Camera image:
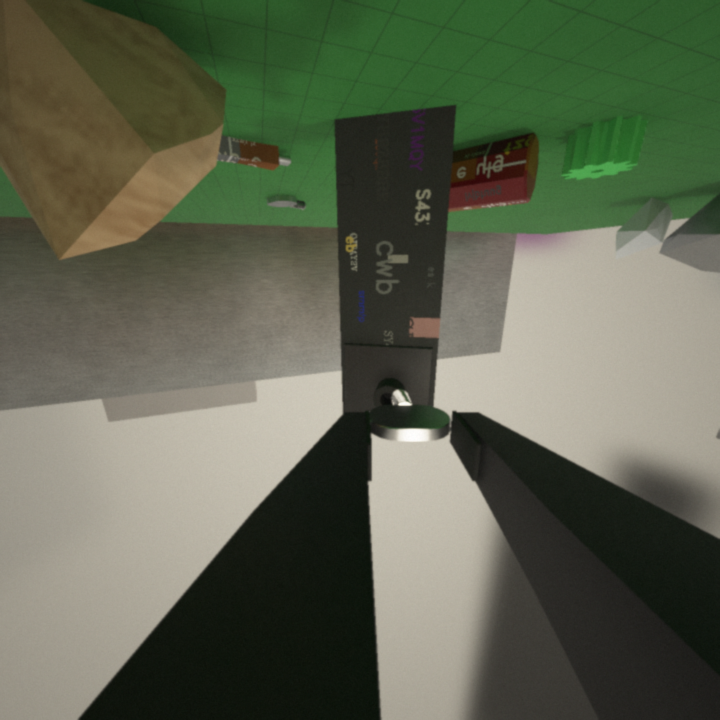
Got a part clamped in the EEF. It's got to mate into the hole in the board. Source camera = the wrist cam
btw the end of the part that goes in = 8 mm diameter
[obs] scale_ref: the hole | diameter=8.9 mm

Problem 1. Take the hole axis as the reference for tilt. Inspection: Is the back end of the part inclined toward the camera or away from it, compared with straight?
The back end is inclined 7° toward the camera.
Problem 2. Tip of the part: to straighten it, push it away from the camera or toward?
Toward
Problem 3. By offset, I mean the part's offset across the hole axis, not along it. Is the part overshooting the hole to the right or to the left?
right
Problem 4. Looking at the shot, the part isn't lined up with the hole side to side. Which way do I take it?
Left
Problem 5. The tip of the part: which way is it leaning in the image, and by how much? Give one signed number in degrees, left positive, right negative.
12°
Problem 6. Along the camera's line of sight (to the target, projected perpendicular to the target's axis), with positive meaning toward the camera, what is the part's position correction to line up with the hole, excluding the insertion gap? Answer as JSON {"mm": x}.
{"mm": -9}
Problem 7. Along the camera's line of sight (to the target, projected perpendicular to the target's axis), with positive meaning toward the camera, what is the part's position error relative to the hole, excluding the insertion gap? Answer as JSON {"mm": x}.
{"mm": 9}
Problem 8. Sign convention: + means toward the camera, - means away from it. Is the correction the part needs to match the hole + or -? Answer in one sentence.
The correction is -.
